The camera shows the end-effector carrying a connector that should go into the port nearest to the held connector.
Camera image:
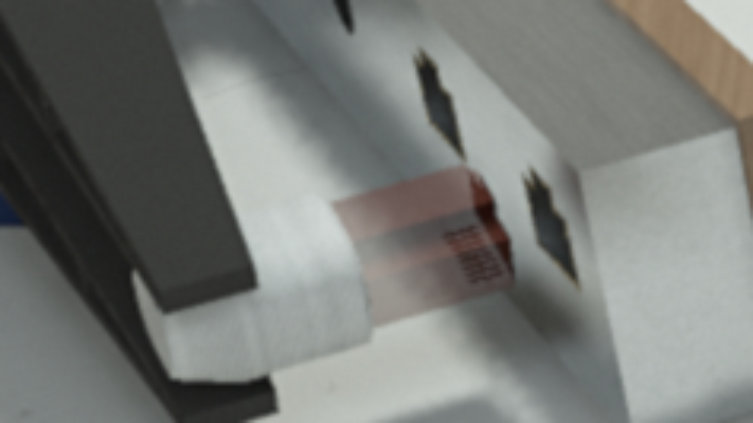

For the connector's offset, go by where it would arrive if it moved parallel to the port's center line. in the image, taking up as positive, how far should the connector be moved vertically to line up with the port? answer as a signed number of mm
-2.4 mm

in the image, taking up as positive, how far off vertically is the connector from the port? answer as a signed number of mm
+2.4 mm

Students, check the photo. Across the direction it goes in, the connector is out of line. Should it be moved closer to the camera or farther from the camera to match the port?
Closer
